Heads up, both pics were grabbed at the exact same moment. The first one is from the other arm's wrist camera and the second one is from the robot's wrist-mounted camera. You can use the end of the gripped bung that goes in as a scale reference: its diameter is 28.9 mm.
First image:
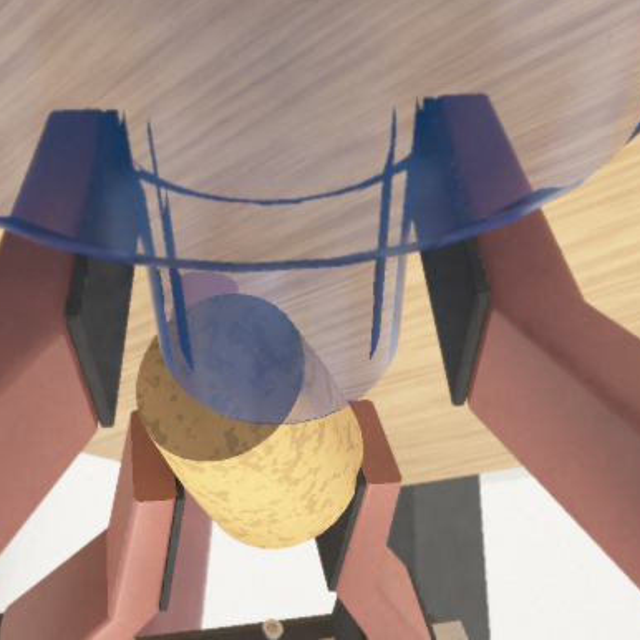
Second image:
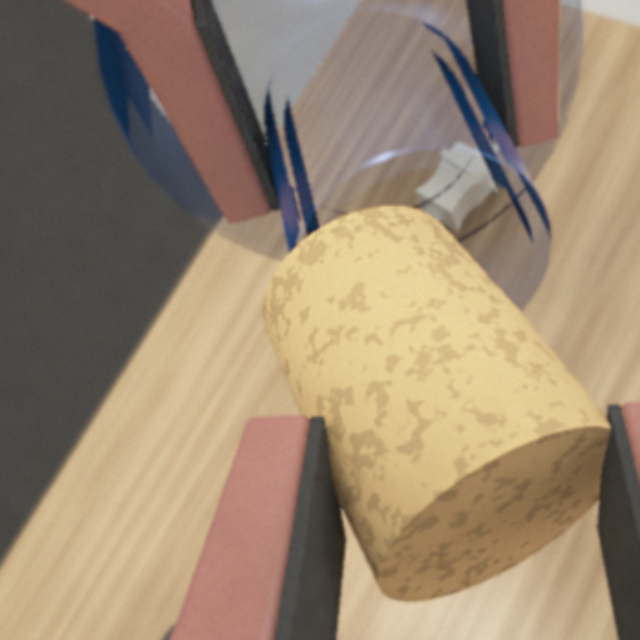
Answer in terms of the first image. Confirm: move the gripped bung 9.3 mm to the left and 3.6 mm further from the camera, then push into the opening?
Not yet. That move goes the wrong way. Swing the gripped bung's tail end 14 degrees to the left and 11 degrees nearer to the camera, pivoting on its leading end. Move the gripped bung 9.3 mm to the right and 3.6 mm further from the camera. Then slide it straight in.
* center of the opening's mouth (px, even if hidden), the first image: [279, 319]
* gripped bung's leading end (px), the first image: [219, 372]
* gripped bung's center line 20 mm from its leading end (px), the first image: [255, 422]
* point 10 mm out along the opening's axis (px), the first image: [281, 362]
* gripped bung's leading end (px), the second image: [362, 288]
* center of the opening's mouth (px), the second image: [428, 266]
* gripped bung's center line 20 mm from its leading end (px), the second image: [436, 407]
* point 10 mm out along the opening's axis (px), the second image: [445, 314]
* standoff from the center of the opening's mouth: 5.9 mm
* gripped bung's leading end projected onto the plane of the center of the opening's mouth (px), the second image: [354, 259]
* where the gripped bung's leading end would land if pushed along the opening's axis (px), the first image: [216, 345]
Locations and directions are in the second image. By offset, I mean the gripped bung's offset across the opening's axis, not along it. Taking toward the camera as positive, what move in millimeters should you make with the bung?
-4.3 mm
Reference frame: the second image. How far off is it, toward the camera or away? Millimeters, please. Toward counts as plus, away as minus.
+4.3 mm
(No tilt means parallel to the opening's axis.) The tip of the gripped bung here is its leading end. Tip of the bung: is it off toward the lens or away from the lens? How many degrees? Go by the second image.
Toward the lens, 12°
